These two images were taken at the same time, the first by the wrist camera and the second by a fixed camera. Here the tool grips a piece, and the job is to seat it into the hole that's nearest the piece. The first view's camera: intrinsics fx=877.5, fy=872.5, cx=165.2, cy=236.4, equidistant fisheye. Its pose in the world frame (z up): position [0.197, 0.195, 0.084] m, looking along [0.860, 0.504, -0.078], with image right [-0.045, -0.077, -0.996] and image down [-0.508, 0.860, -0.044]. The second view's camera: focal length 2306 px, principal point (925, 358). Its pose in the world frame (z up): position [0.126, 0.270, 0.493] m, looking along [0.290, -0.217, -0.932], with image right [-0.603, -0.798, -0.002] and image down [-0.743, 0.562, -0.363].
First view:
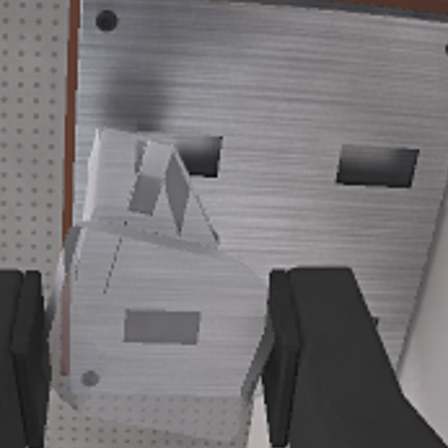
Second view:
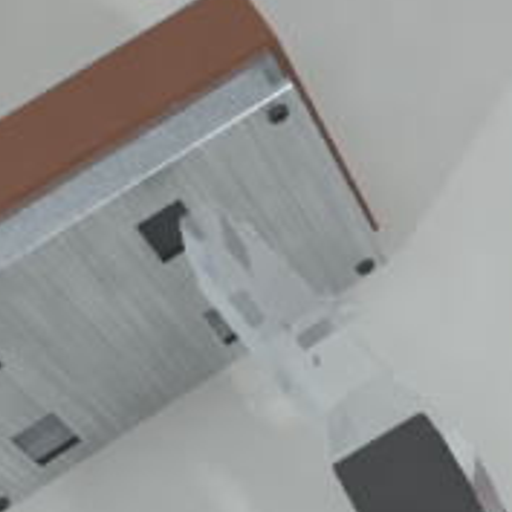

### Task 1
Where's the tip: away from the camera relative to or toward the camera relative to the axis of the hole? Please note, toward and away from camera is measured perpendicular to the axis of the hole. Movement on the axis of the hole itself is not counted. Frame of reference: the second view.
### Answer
Toward
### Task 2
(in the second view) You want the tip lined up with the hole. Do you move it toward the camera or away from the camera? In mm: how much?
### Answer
10.8 mm away
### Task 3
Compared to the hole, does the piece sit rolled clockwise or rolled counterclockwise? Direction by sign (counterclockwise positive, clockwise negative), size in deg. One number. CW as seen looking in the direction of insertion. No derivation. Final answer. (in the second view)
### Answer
-13
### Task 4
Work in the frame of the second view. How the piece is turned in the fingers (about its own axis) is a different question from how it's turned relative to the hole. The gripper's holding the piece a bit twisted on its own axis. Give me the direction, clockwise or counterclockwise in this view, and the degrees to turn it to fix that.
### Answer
Counterclockwise, 17°
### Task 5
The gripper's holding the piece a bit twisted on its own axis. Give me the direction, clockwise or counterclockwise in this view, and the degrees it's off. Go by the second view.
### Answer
Clockwise, 17°
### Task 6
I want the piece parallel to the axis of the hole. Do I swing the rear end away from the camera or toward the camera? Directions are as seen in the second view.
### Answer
Toward
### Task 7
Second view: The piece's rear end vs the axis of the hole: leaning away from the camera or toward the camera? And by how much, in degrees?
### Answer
2° away
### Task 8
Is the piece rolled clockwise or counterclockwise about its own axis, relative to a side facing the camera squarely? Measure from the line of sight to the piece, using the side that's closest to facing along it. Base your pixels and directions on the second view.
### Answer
Clockwise
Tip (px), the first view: (131, 150)
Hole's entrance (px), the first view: (178, 155)
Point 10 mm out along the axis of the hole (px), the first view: (180, 175)
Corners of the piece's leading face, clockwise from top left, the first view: (102, 127), (167, 143), (158, 173), (94, 157)
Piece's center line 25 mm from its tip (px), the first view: (137, 194)
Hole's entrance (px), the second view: (171, 231)
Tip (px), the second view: (197, 228)
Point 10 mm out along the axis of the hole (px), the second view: (196, 267)
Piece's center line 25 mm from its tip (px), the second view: (275, 315)
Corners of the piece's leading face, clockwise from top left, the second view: (179, 218), (208, 200), (215, 237), (186, 255)
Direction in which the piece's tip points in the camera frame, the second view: [-0.68, -0.69, 0.24]
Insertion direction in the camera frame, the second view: [-0.60, -0.74, 0.29]
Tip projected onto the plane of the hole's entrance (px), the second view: (175, 196)
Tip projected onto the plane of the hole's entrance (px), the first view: (130, 133)
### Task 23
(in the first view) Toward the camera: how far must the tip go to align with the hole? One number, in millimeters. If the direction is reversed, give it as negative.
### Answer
-6.1
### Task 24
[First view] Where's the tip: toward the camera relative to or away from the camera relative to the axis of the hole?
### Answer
Toward
